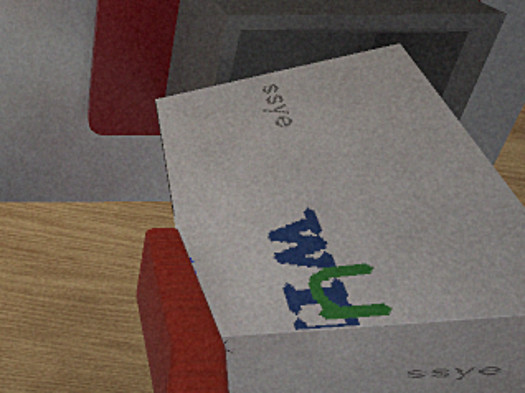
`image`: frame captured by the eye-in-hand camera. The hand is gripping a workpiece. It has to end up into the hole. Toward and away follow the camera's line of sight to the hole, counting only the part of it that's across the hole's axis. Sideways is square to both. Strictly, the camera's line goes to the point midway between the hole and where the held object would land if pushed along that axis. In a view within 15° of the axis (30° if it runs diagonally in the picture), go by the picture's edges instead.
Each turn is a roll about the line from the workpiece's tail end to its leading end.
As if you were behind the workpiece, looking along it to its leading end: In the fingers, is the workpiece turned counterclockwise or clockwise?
counterclockwise
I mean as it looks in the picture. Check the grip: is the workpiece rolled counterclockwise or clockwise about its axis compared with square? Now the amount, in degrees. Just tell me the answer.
25 degrees counterclockwise
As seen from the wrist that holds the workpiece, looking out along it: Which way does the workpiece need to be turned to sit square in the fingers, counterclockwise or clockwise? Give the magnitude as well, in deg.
25 degrees clockwise
